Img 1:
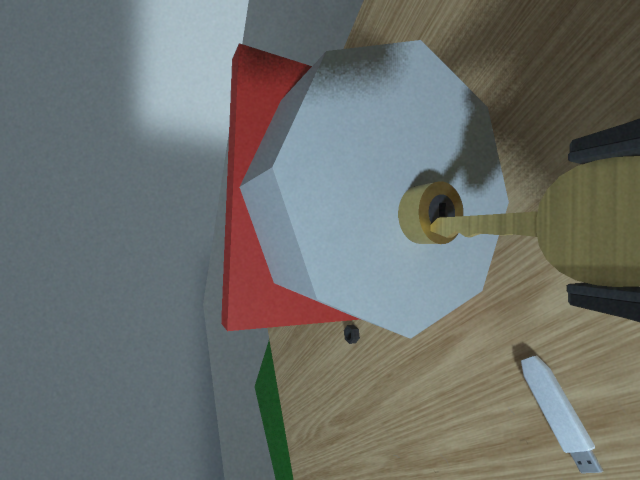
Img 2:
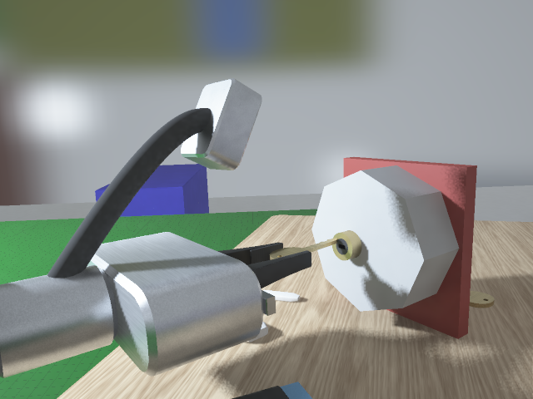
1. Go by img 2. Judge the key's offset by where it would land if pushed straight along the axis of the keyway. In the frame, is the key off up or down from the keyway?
up

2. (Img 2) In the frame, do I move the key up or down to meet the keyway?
down

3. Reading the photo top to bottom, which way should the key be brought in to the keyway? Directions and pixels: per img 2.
Toward the bottom

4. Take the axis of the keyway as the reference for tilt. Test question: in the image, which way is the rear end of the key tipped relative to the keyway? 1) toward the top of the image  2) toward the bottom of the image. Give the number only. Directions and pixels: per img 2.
2

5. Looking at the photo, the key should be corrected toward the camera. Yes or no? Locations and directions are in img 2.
Yes

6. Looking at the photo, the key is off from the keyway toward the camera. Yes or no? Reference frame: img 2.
No

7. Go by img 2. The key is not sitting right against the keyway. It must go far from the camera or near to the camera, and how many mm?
Near to the camera, by 3 mm.
